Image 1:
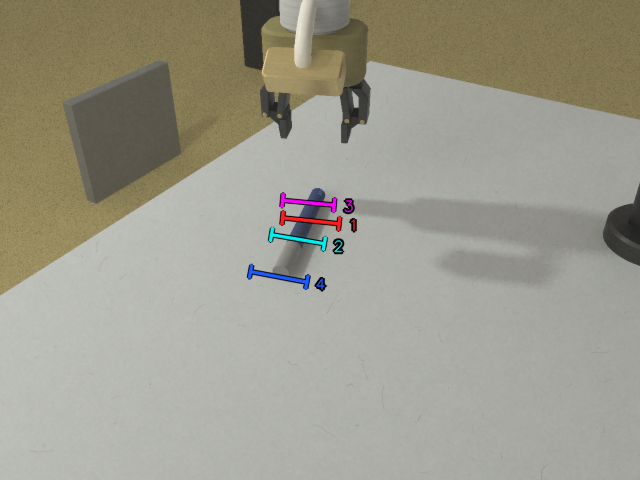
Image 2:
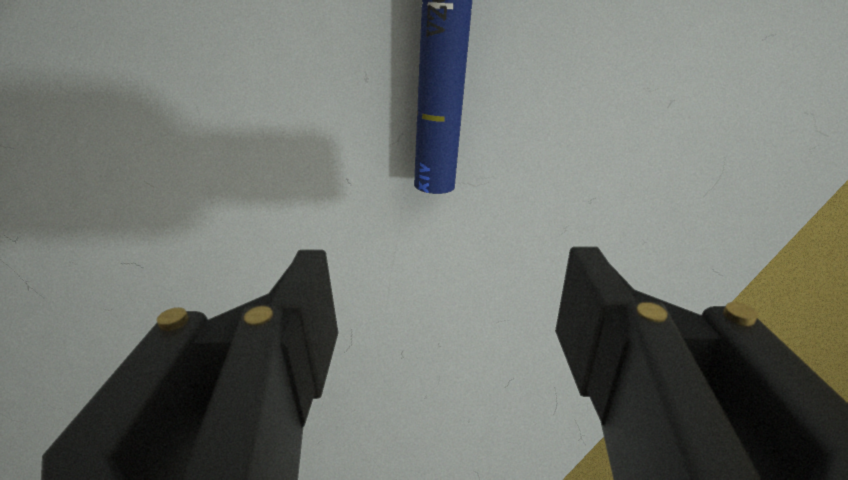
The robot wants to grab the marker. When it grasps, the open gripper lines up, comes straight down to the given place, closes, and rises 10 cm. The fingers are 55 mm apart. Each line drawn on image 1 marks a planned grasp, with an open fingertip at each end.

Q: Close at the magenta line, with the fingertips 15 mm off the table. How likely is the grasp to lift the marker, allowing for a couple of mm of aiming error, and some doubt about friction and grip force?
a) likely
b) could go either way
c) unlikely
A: c
